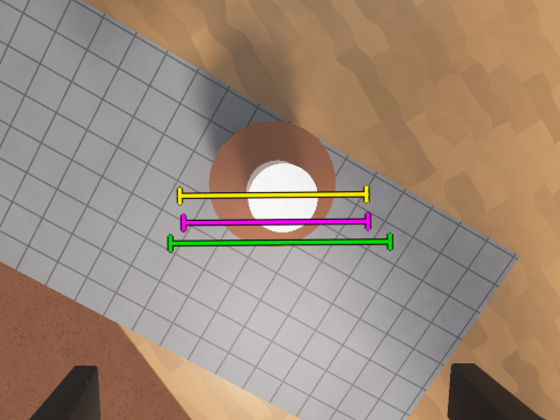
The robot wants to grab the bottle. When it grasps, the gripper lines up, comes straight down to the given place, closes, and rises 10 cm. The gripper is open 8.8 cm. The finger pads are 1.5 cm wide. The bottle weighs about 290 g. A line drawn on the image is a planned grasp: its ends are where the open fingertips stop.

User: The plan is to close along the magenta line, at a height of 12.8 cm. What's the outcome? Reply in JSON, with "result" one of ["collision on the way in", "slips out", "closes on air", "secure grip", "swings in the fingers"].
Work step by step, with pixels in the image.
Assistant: Open fingertips: (183, 222) and (368, 221)
Way in: clear.
The fingers overlap it by 3.0 cm from their tips.
They meet a corner or a slope.
That's too steep for friction to hold.
Answer: {"result": "slips out"}
